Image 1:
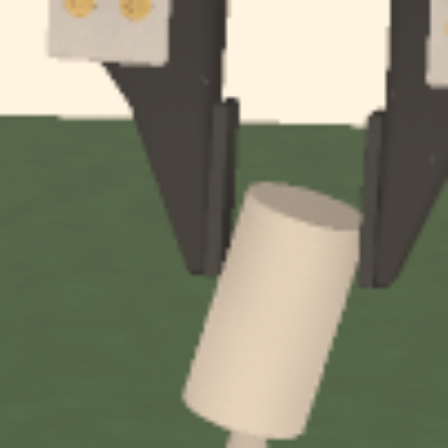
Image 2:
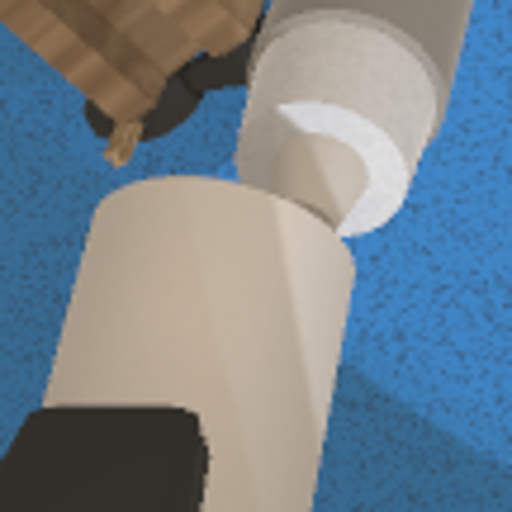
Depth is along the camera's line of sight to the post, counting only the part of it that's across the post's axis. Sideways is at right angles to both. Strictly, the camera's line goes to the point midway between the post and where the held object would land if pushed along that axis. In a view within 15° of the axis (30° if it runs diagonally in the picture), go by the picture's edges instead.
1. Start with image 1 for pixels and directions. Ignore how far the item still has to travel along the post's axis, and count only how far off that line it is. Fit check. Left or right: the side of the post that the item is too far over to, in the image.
Left

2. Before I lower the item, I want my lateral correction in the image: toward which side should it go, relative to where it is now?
The right.

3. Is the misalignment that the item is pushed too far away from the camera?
No

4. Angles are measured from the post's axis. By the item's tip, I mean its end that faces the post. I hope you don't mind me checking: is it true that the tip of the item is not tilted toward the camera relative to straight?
Yes

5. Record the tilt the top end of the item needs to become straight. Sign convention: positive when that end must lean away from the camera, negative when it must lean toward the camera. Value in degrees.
4°

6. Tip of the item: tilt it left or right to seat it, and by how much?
Right by 16°

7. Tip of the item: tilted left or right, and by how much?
Left by 16°
